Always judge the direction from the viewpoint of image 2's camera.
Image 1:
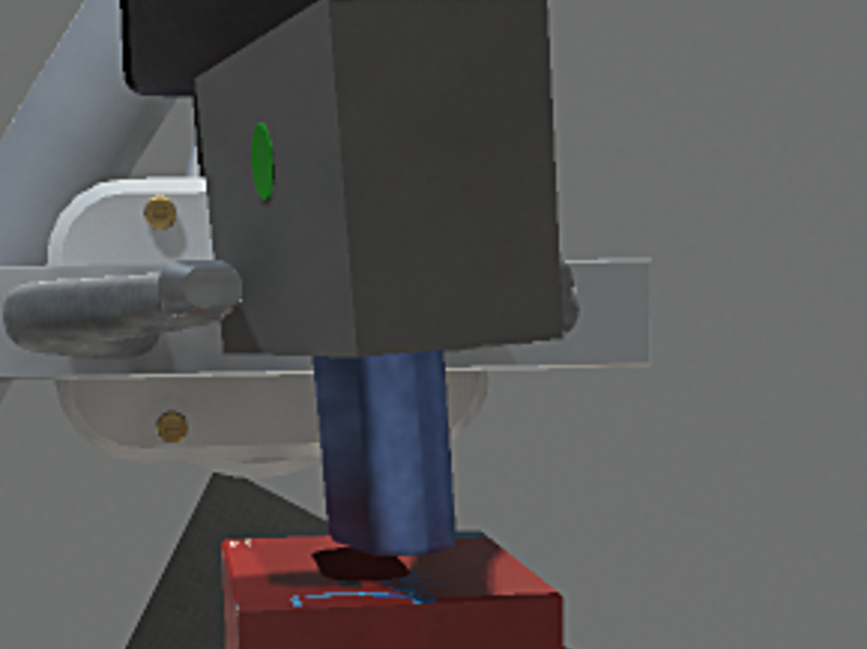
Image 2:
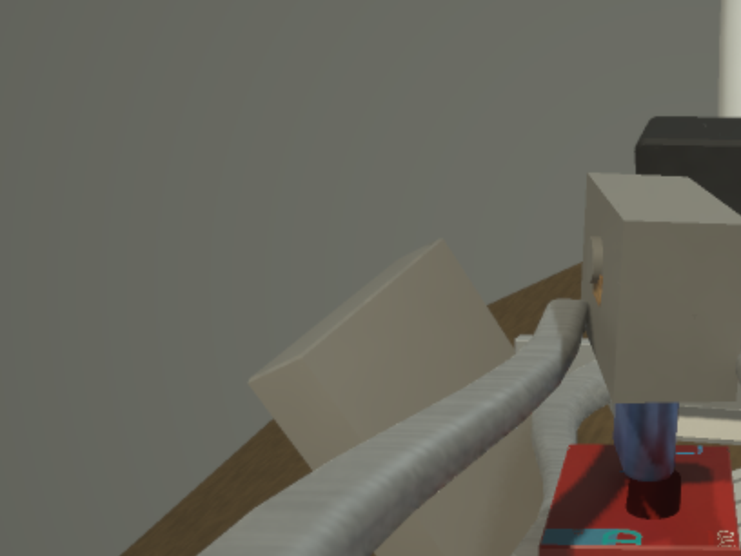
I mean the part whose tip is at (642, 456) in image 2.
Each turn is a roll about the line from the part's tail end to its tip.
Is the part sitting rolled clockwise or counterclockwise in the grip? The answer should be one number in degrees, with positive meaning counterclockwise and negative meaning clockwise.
12
